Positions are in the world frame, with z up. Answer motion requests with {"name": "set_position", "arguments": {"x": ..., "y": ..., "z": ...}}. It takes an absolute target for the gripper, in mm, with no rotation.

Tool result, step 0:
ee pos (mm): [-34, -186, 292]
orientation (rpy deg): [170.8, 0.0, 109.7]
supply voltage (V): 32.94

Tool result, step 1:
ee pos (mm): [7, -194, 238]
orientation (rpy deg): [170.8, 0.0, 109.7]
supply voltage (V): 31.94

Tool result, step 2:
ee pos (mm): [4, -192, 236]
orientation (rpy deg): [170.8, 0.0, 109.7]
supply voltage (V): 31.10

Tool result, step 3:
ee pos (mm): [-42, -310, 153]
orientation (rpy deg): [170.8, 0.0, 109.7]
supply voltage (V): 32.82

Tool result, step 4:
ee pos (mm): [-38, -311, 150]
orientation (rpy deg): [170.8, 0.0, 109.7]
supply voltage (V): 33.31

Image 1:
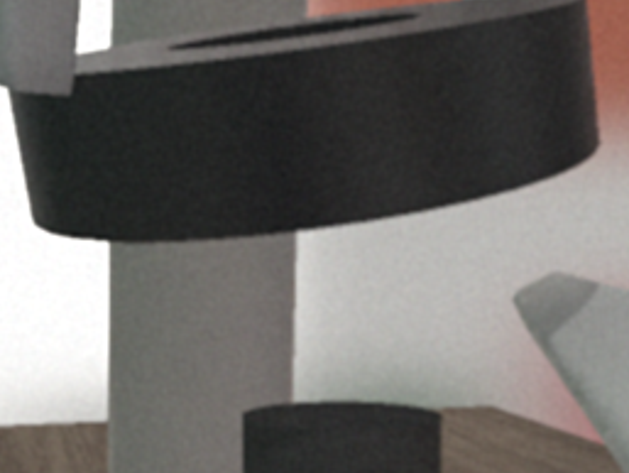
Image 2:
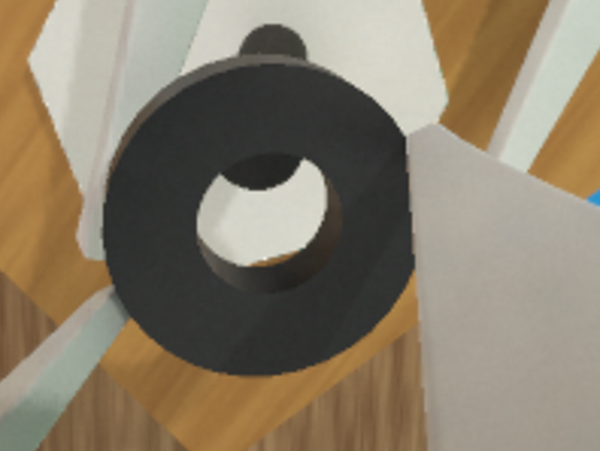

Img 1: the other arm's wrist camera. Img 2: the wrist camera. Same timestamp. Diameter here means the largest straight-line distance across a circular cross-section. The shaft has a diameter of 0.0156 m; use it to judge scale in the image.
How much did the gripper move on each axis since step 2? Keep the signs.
[-42, -119, -86]
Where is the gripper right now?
[-38, -311, 150]
